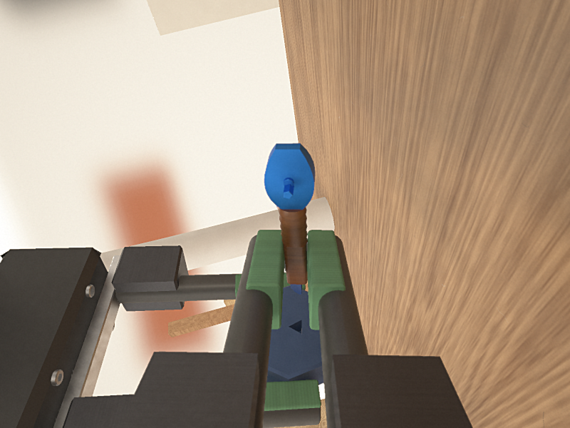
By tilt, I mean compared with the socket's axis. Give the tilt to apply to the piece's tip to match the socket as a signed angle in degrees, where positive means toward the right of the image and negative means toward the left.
-3°
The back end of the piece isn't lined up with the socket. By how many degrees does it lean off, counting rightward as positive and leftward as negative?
-3°
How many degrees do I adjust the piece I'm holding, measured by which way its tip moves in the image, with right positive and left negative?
-3°
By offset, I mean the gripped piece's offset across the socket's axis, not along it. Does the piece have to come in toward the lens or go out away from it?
in
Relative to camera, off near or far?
Far
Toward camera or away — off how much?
7.1 mm away from the camera.
